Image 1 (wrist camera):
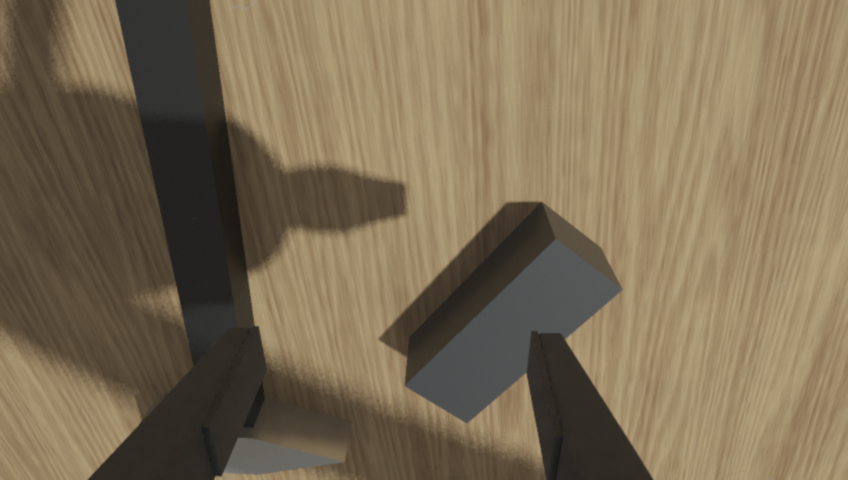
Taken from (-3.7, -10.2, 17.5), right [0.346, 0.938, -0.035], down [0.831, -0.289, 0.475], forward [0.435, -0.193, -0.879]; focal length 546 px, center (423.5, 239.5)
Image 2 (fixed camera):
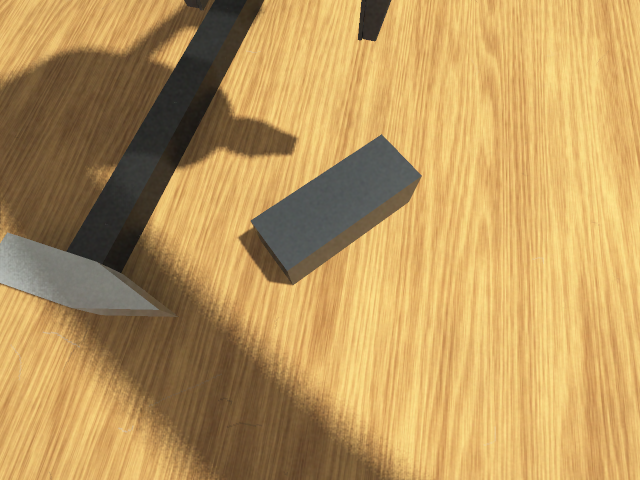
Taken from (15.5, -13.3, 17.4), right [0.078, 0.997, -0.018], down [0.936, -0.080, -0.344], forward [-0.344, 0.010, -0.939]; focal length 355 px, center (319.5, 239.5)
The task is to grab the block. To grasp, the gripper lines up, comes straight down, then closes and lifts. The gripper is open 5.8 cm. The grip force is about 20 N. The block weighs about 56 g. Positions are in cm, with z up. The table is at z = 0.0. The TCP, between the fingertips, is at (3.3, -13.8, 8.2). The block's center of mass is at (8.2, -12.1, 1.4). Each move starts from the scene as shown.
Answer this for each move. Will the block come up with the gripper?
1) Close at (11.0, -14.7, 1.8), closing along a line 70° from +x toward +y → No
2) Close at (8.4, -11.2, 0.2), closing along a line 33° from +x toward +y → Yes
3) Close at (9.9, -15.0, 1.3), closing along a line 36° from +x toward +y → Yes
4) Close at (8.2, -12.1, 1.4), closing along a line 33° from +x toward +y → Yes
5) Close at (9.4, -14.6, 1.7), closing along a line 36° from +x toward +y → Yes
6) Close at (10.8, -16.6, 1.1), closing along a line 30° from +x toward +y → No
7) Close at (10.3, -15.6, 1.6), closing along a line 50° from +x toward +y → No
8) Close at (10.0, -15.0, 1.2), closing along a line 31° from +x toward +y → Yes
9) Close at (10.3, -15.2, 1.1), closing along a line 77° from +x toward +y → No
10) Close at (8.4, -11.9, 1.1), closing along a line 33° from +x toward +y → Yes
